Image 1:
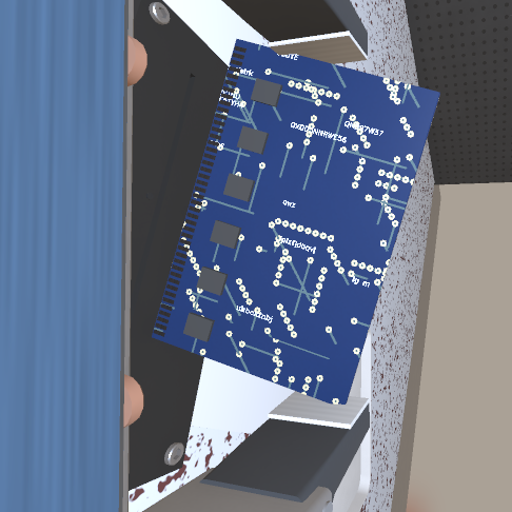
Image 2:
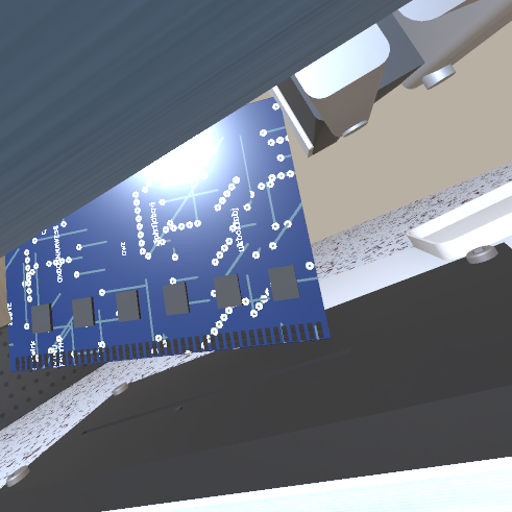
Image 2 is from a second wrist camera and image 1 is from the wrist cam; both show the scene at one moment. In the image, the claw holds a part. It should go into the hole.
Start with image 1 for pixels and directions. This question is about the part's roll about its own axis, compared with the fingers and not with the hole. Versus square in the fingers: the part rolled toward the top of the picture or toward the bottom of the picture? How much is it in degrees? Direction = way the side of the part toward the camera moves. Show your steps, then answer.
Across its leading end, its midline runs from (155, 328) to (235, 47)
Square in the fingers, that would run from (152, 329) to (237, 48)
So it's rolled about 1° toward the bottom of the picture
Answer: 1 degree down
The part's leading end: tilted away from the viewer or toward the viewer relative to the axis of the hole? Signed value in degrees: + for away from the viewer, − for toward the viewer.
-6
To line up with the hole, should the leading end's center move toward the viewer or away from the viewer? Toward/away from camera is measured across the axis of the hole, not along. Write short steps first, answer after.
Image 1: leading end at (194, 189), hole at (160, 200)
Image 2: leading end at (152, 356), hole at (186, 400)
Let g be the gap along the axis, d the offset away from image 1's camera, and s the offset downward in image 1
s ≈ -2.8 mm
In image 1 it looks 8.7 mm out along the axis: 0.68 g + 0.74 d + 0.01 s = 8.7
In image 2 it looks 13.3 mm out along the axis: 0.96 g + 0.26 d - 0.11 s = 13.3
Solving: g = 13.8 mm, d = -0.9 mm
Answer: Away
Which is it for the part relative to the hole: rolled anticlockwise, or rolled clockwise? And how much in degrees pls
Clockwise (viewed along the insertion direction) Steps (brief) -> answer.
Across its leading end, its midline runs from (155, 328) to (235, 47)
Matched to the hole, that would run from (122, 336) to (254, 69)
So it's rolled about 16° anticlockwise
Answer: 16 degrees anticlockwise
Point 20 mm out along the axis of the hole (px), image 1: (215, 198)
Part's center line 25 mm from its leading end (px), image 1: (272, 214)
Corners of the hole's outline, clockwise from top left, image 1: (189, 77), (194, 81), (123, 351), (116, 352)
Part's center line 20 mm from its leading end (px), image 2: (143, 279)
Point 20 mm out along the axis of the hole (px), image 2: (152, 329)
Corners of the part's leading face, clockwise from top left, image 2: (16, 371), (20, 370), (320, 338), (320, 339)
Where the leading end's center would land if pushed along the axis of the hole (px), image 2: (176, 407)
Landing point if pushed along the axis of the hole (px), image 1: (156, 191)
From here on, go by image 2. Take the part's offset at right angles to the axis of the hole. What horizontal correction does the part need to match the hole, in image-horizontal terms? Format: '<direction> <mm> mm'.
right 2.9 mm
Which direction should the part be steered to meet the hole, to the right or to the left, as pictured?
It should be steered to the right.
